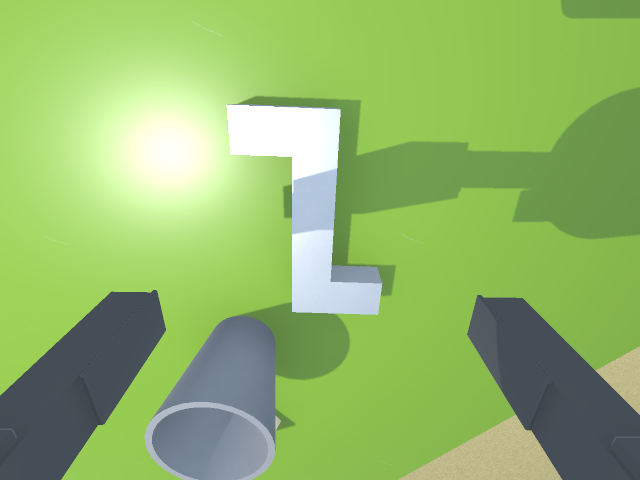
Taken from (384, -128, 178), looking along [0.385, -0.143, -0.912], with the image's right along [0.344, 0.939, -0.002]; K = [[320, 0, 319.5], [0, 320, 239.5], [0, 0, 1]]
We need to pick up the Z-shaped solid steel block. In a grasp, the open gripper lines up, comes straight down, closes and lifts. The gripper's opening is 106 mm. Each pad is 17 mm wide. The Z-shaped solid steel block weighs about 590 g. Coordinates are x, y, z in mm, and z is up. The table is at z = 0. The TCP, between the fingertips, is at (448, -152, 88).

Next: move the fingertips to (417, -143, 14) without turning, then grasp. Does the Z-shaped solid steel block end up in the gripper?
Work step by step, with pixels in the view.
Open fingertips: (211, 169) and (418, 173)
Their height above the table: 14 mm
Way in: clear.
The fingers overlap it by 6 mm from their tips.
Width at the pads: 22 mm
Once gripped, the pads press on it head-on.
Weight: about 590 g
Center of mass: (313, 218), 28 mm horizontally from the middle of where it's gripped
The pads can hold that.
Answer: Yes.

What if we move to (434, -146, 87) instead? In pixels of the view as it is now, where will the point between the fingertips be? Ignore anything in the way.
(321, 272)

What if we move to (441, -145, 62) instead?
(329, 255)
